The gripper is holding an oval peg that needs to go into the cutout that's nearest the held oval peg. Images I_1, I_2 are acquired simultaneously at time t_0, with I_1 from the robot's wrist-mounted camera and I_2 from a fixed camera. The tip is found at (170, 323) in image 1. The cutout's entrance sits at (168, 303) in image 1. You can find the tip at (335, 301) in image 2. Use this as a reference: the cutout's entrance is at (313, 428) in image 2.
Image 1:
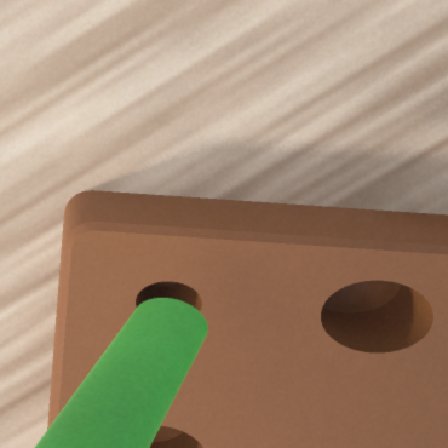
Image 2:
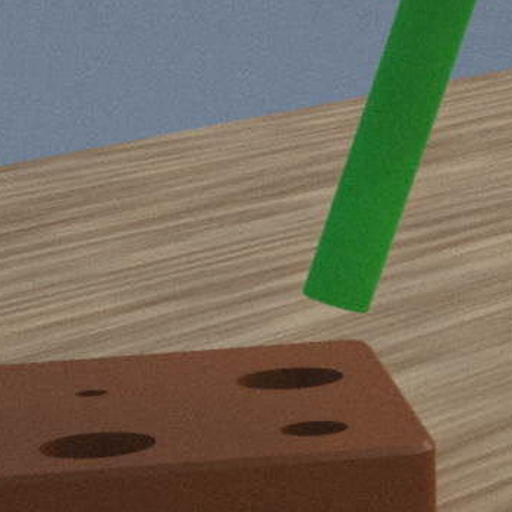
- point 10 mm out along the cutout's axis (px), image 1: (174, 326)
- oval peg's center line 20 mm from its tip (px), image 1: (138, 374)
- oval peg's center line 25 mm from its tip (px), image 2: (380, 170)
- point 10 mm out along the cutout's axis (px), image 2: (312, 377)
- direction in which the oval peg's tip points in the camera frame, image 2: [-0.30, 0.91, 0.28]
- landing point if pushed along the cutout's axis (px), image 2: (339, 441)
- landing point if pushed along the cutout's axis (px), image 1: (154, 260)

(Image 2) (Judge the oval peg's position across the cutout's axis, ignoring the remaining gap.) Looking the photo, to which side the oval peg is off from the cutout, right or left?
Right

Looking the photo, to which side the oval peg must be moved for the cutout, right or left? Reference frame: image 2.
Left

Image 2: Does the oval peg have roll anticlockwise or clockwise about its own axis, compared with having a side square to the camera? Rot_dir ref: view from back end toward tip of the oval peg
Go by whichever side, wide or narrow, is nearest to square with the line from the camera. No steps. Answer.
anticlockwise

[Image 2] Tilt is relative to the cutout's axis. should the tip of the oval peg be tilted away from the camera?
yes

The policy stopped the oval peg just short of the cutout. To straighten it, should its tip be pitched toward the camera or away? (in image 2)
Its tip should be pitched away from the camera.

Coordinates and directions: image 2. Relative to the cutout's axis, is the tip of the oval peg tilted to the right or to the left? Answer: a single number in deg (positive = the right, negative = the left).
-20.3

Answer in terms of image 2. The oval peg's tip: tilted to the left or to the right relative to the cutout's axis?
left

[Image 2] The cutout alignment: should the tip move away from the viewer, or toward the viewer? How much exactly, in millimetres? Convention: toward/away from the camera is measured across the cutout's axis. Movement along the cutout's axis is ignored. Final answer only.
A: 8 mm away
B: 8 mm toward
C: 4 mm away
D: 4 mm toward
A

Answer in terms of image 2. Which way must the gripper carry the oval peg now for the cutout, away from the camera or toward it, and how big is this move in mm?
Away from the camera, 8 mm.

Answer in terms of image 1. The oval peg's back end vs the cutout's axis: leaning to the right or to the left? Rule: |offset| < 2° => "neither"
left

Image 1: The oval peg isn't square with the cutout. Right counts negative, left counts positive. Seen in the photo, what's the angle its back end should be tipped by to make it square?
-18.7°
